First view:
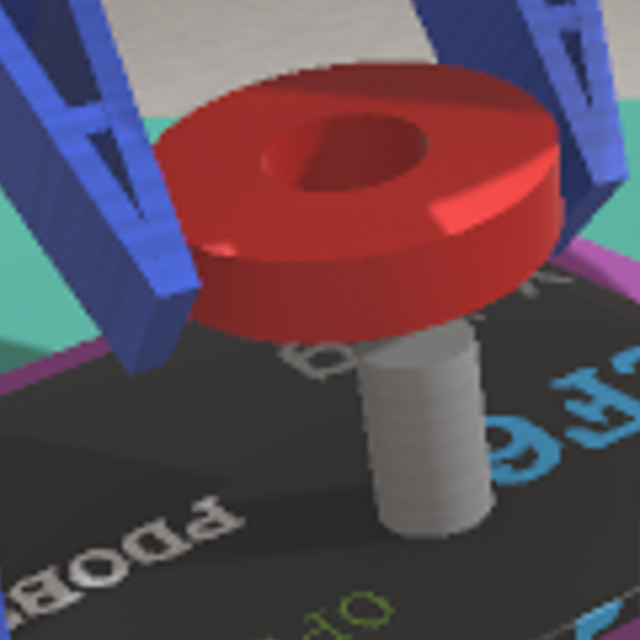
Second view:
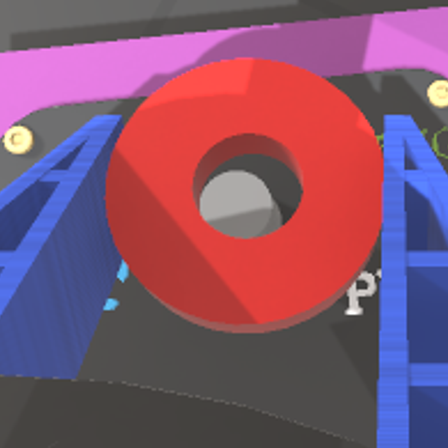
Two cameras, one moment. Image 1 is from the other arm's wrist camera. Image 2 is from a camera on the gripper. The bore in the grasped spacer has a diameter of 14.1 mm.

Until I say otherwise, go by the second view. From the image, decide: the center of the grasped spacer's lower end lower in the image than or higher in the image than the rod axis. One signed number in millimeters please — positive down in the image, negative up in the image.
+1.2
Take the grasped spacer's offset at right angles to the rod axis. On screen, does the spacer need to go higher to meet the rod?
Yes
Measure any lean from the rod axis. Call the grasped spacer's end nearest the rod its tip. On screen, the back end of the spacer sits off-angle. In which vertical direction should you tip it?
Down
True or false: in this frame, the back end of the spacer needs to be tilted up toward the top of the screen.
False
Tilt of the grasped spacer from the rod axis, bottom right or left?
Left
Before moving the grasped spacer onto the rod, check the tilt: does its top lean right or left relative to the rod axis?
Right
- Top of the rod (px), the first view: x=415, y=340
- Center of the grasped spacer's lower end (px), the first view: x=355, y=231
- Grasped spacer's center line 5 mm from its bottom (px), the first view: x=348, y=180
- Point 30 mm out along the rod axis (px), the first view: x=377, y=16
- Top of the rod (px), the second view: x=235, y=206
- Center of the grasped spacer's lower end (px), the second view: x=252, y=202
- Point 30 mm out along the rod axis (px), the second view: x=200, y=165
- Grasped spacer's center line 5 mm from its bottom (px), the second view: x=249, y=191
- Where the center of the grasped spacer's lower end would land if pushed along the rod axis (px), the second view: x=261, y=214
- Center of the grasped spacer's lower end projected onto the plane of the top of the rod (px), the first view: x=370, y=348
